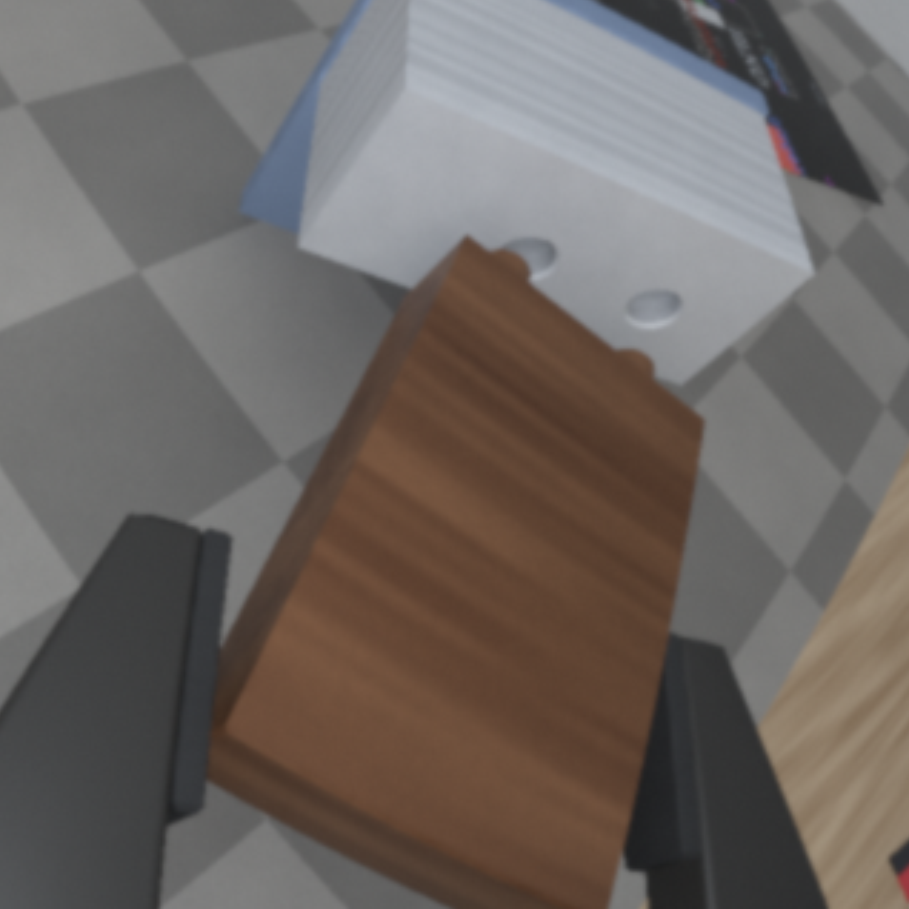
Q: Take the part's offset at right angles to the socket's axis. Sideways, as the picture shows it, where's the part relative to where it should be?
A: Too far left

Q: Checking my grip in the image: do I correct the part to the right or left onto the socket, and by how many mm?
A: Right, 3.2 mm

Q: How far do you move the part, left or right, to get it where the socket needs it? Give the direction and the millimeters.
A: 3.2 mm right

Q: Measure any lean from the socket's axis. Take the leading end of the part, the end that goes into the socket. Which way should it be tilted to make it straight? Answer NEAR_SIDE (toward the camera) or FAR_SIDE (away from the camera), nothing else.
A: NEAR_SIDE

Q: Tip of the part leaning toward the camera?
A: No

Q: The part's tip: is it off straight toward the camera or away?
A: Away, by 13°.

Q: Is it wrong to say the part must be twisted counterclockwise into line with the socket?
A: No

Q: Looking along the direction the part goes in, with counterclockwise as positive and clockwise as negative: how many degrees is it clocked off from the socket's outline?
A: -4°

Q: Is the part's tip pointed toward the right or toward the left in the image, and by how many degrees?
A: Toward the right, 15°

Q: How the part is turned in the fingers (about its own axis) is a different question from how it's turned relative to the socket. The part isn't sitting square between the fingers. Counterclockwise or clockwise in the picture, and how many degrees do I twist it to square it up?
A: Counterclockwise, 4°

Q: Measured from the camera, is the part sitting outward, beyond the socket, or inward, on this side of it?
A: Inward
